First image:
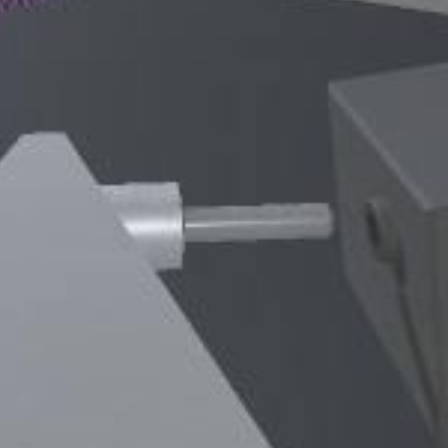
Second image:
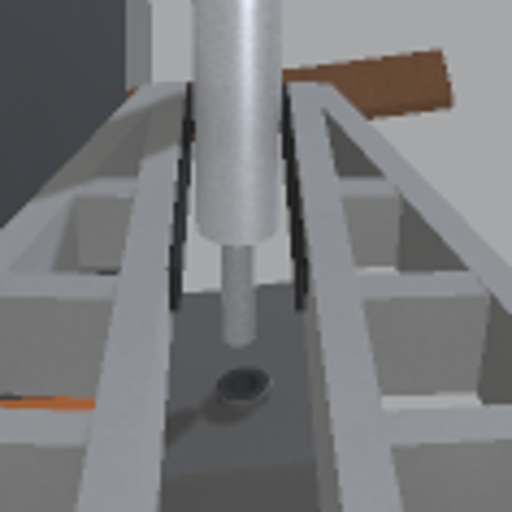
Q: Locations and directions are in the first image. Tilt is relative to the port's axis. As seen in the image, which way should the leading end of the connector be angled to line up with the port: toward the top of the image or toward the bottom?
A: top
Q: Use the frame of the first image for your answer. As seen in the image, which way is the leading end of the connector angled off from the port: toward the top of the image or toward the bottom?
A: bottom
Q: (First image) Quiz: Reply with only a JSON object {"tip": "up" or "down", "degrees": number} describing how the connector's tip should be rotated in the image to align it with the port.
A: {"tip": "up", "degrees": 7}
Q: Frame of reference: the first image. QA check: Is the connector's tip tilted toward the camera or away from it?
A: The tip is tilted 4° away from the camera.
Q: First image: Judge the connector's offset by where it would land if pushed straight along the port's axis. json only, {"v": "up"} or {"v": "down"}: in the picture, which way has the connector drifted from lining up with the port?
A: {"v": "up"}
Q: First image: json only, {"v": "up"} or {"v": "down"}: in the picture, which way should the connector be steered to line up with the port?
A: {"v": "down"}
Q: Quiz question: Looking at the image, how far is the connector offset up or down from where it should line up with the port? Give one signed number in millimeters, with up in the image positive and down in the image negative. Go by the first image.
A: +2.1 mm
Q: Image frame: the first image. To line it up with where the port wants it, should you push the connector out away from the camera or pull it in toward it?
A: Pull in
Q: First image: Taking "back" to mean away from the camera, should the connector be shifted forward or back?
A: forward
